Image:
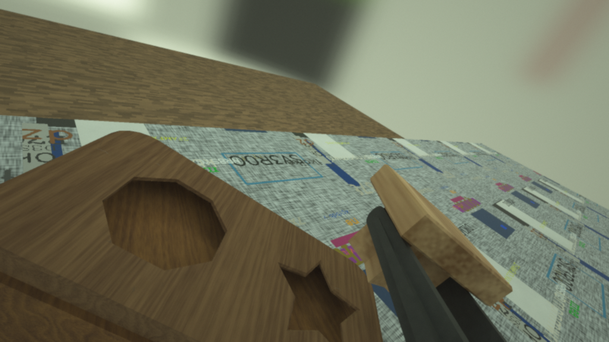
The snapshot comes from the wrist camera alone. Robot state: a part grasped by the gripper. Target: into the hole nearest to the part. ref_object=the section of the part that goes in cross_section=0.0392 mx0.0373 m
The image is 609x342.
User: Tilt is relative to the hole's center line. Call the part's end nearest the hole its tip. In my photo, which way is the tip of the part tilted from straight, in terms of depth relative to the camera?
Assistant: Toward the camera
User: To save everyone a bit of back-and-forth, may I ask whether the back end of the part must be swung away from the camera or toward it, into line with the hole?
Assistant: Toward
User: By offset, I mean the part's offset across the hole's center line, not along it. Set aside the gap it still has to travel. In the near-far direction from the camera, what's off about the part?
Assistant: It's too far from the camera.
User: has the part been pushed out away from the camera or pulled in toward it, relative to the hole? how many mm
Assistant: pushed out away from the camera, 23 mm
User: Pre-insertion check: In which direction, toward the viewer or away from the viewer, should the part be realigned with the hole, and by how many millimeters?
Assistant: Toward the viewer, 23 mm
